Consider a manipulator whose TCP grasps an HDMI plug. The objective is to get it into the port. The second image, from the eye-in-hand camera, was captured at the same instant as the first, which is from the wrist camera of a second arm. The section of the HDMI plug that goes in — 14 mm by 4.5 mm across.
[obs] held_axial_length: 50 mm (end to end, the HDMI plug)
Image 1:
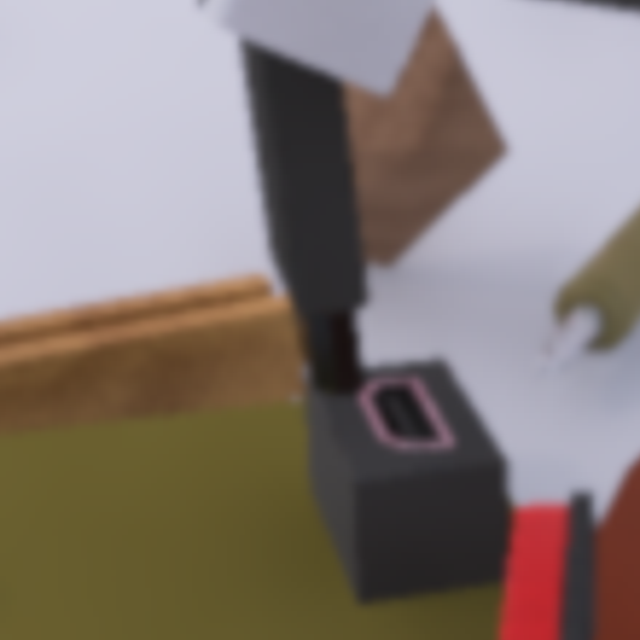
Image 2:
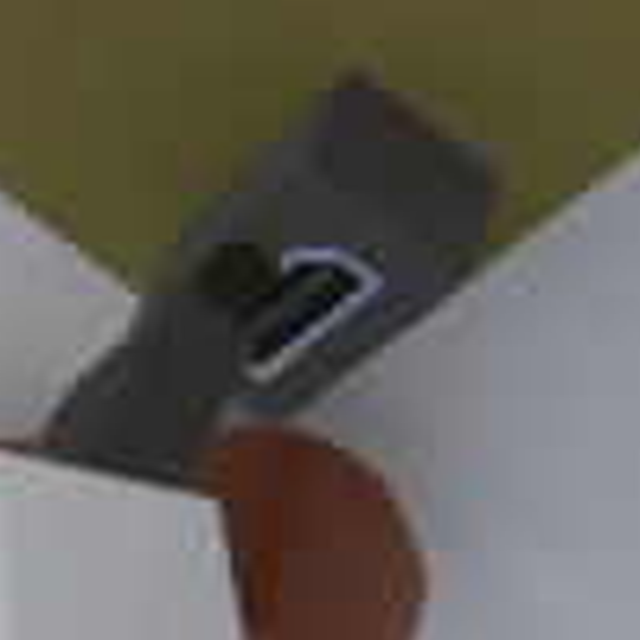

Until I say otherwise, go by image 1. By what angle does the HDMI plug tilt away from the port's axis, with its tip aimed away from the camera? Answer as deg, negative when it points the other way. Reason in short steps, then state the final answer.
Tip at [329, 367]
30 mm back along its center line: [290, 69]
If it were straight, that would be at [315, 67]
The difference has a component of 0.9 px nearer to the camera
At about 3.0 px/mm, that's 0.9 / 3.0 = 0.3 mm
Its rear end leans asin(0.3 / 30) = 1° that way, so its tip points further from the camera
Answer: +1
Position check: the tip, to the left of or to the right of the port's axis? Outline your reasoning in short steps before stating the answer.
Tip at [329, 367], port at [402, 413]
Gap along the axis ≈ 5.3 mm
Pushed straight in, it lands at [332, 416]
Its miss has a component of 70.4 px to the left
Scale that way ≈ 10.07 px/mm
Offset = 70.4 / 10.07 = 7.0 mm
Answer: Left
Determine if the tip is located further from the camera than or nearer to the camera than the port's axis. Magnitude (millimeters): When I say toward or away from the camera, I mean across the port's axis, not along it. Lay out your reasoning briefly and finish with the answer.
Image 1: tip at [329, 367], port at [402, 413]
Image 2: tip at [207, 292], port at [287, 308]
Let g be the gap along the axis, d the offset away from image 1's camera, and s the offset to the right in image 1
s ≈ -7.0 mm
In image 1 it looks 4.6 mm out along the axis: 0.9 g + 0.44 d + 0.01 s = 4.6
In image 2 it looks 1.2 mm out along the axis: 0.69 g - 0.61 d + 0.37 s = 1.2
Solving: g = 5.3 mm, d = -0.2 mm
Answer: 0.2 mm nearer
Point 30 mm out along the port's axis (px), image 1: [395, 123]
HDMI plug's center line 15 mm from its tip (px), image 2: [132, 415]
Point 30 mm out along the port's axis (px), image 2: [169, 589]
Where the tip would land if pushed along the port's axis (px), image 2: [227, 249]
